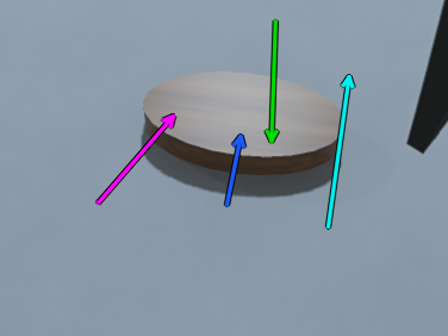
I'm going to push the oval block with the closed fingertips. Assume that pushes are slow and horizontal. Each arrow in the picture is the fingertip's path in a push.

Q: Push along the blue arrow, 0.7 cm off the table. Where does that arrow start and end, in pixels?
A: From [226, 204] to [240, 136]

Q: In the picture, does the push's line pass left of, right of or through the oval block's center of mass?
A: Through it

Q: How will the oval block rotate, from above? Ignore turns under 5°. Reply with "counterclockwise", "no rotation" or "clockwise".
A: no rotation
